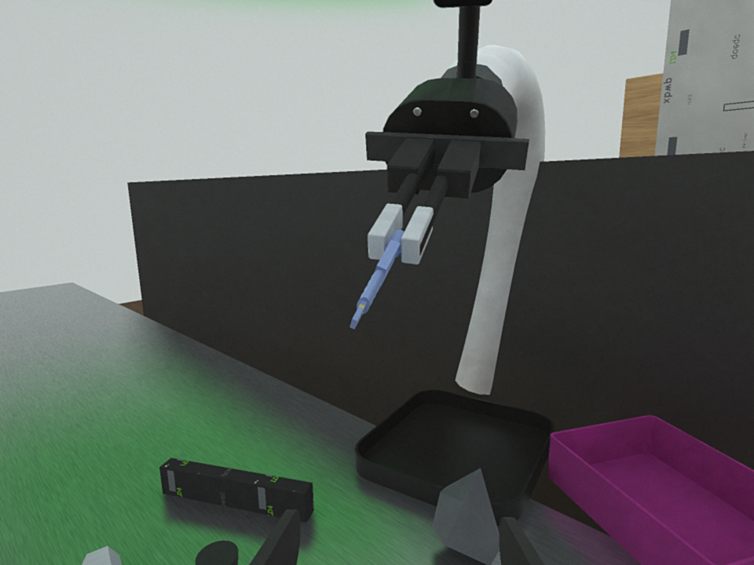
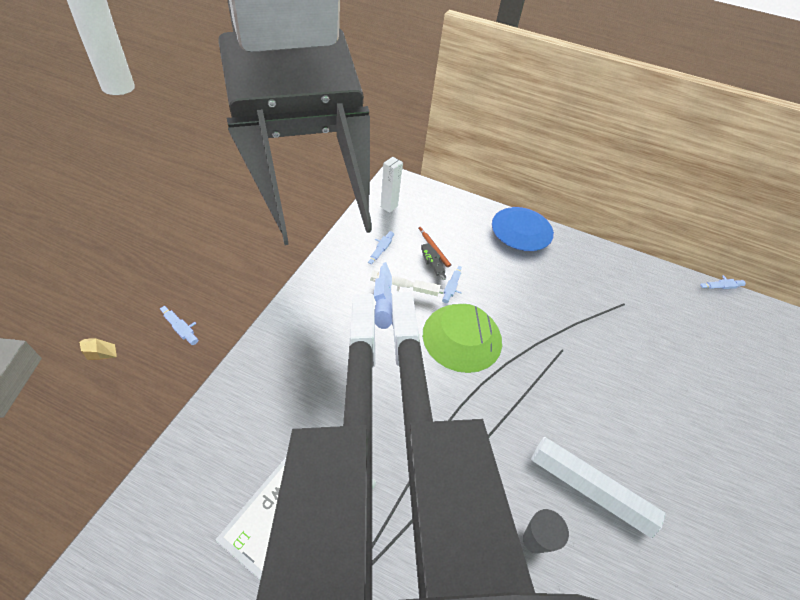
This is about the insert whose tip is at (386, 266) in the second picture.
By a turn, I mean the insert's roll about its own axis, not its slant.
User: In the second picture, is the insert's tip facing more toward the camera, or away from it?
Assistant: away
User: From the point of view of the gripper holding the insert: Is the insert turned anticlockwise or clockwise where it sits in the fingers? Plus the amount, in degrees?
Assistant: 18° anticlockwise
